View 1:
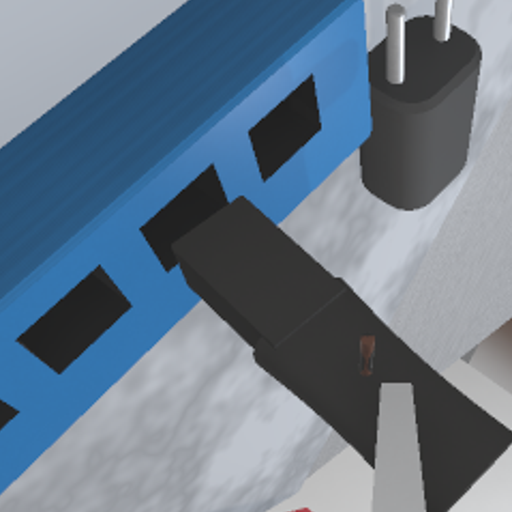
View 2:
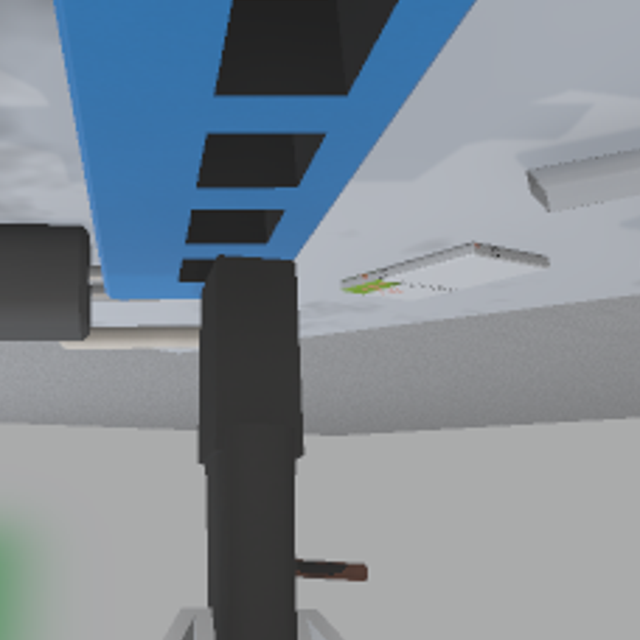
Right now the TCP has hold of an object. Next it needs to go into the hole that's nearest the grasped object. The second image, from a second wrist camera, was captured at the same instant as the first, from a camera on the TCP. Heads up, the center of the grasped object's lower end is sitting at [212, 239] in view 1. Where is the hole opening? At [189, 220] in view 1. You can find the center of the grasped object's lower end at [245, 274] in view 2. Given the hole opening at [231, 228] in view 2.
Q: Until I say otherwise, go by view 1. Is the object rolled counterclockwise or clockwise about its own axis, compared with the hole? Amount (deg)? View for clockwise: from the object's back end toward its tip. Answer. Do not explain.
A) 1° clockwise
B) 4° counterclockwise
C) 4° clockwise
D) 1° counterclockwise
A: C
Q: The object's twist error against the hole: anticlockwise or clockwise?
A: The twist error is clockwise.
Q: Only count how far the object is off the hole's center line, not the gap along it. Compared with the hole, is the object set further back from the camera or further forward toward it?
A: Further forward
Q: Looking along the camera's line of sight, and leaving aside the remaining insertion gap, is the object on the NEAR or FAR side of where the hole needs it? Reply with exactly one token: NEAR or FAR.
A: NEAR
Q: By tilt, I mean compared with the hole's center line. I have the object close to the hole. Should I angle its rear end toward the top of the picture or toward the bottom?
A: Top
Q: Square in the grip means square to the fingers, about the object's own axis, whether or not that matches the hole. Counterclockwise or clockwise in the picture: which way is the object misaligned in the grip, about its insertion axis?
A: clockwise
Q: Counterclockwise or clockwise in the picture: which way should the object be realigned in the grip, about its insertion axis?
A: counterclockwise
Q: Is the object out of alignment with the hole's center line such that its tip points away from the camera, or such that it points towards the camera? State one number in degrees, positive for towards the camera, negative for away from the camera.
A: 1
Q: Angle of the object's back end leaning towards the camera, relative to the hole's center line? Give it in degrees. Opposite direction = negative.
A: -1
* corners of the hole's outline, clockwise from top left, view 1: [138, 229], [213, 162], [232, 212], [167, 273]
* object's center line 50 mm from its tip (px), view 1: [423, 435]
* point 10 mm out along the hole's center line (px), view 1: [229, 249]
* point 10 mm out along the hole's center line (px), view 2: [235, 295]
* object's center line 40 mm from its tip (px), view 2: [249, 592]
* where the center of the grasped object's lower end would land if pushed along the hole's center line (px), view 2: [242, 226]
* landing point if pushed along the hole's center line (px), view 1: [182, 217]
